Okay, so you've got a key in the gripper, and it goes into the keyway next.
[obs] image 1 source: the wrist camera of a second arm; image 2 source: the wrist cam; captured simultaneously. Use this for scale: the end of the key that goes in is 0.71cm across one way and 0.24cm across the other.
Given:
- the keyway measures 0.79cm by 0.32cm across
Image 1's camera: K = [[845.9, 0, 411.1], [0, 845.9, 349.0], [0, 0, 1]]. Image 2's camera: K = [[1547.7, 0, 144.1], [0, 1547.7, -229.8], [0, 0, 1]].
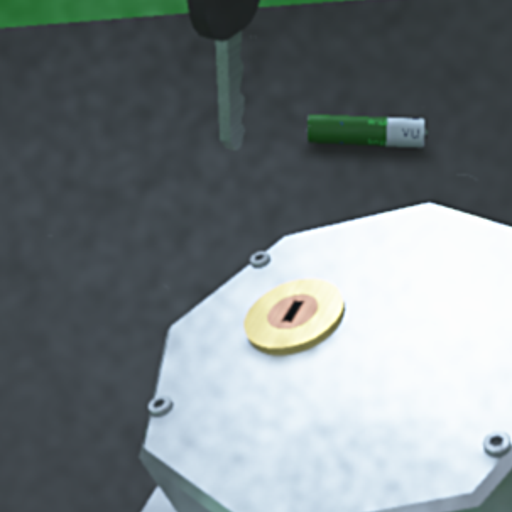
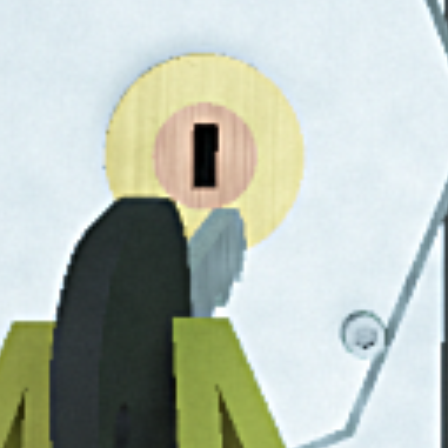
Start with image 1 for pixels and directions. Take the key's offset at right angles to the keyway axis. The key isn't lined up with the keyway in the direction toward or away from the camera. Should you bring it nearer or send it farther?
Nearer
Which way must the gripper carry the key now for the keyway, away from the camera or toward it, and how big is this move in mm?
Toward the camera, 2.2 mm.
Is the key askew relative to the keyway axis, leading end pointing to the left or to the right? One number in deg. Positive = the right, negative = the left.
-19
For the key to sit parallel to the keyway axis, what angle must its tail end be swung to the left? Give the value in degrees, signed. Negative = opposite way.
19
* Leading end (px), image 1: (233, 147)
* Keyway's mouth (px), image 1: (292, 311)
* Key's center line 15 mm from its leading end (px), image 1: (231, 77)
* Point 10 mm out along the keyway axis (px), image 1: (279, 279)
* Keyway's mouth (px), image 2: (204, 156)
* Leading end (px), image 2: (233, 236)
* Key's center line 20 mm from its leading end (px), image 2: (184, 308)
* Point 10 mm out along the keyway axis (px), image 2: (210, 165)
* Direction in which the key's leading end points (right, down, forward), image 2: [0.26, -0.01, 0.96]
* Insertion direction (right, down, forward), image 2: [-0.03, 0.14, 0.99]
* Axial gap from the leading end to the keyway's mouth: 43.6 mm
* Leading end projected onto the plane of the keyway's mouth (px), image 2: (203, 180)
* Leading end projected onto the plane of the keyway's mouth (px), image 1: (298, 303)
